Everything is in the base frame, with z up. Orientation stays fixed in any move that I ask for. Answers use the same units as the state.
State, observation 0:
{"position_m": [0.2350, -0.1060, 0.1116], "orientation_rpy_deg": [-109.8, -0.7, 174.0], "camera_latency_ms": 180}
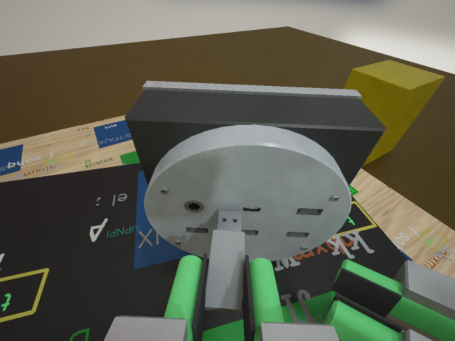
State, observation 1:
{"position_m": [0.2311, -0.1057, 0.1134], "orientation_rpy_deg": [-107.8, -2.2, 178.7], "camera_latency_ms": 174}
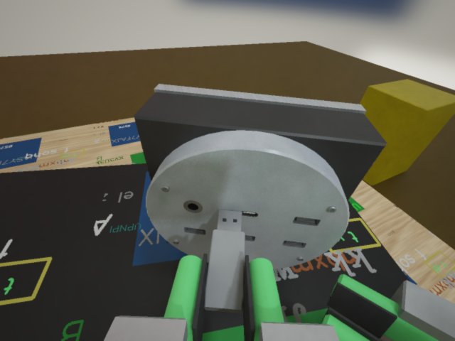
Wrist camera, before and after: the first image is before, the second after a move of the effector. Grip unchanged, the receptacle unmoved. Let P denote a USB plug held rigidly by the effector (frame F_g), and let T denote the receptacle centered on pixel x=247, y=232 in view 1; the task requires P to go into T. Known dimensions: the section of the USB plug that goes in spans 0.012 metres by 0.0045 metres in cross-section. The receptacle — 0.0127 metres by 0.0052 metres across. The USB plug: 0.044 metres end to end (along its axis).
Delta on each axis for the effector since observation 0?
[-0.0039, 0.0003, 0.0018]
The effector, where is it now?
[0.2311, -0.1057, 0.1134]
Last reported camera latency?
174 ms
